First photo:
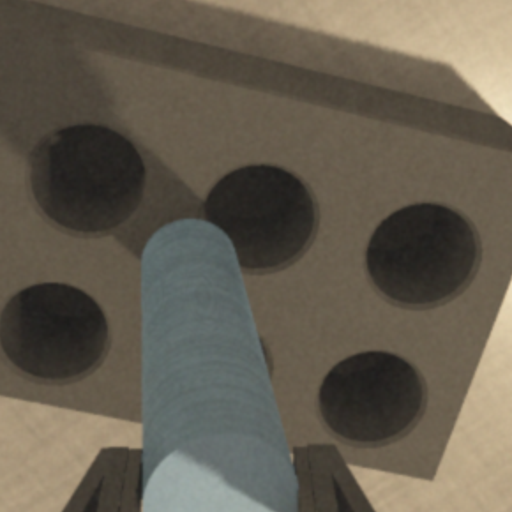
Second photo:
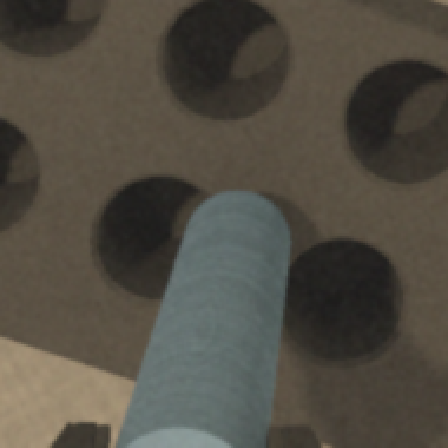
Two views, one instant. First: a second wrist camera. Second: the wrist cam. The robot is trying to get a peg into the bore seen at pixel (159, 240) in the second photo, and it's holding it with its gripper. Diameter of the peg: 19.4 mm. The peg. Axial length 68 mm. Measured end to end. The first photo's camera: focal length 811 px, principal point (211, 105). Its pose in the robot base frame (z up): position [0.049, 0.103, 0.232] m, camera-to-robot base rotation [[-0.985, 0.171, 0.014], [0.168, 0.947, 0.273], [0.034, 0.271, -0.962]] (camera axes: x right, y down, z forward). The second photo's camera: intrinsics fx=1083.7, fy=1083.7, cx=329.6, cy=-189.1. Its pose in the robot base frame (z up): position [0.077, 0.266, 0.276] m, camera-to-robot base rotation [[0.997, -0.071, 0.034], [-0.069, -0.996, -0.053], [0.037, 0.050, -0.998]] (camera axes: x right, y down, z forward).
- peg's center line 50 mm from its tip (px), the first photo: (209, 413)
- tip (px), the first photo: (189, 263)
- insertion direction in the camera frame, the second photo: [-0.04, -0.05, 1.00]
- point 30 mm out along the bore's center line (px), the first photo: (273, 288)
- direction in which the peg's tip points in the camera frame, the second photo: [0.02, -0.07, 1.00]
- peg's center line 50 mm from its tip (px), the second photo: (200, 411)
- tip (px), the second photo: (237, 241)
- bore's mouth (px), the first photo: (258, 219)
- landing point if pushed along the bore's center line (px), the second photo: (240, 220)

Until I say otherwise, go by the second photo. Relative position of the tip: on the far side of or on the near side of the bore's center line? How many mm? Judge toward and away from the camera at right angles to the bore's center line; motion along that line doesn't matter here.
near side, 6.6 mm

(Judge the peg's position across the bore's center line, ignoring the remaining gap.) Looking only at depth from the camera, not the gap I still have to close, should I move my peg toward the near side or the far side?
Toward the far side.
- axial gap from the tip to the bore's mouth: 9.3 mm
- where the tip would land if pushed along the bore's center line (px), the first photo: (188, 243)

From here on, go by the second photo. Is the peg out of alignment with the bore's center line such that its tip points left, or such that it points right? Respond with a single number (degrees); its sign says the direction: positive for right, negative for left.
3
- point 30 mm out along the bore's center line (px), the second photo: (137, 322)

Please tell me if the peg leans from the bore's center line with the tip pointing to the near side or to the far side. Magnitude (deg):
near side, 2°

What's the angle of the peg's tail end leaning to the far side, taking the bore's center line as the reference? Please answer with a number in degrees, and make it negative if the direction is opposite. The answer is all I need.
2

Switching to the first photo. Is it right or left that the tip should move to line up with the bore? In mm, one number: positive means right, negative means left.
15.5

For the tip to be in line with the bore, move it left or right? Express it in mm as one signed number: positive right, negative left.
15.5

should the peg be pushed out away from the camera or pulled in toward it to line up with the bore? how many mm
pulled in toward the camera, 3.7 mm
